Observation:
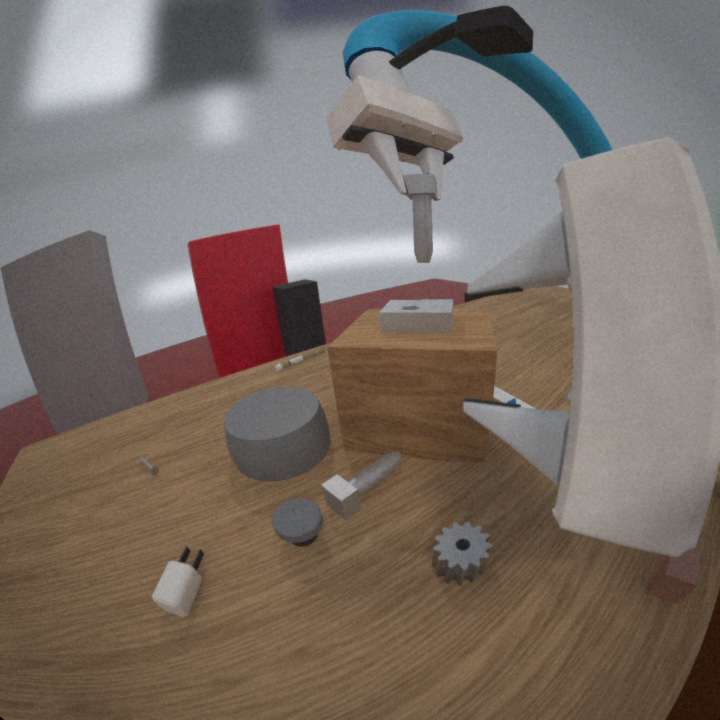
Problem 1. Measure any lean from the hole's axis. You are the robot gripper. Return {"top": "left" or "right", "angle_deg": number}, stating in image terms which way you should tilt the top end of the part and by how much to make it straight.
{"top": "left", "angle_deg": 3}
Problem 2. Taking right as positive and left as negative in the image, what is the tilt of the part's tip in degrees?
-3°
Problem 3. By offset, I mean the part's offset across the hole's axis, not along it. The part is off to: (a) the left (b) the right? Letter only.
b
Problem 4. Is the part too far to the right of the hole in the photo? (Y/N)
Y
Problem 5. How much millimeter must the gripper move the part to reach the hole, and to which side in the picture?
13.8 mm to the left
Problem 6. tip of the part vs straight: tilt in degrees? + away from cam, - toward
-7°
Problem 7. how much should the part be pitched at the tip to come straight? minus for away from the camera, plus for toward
-7°
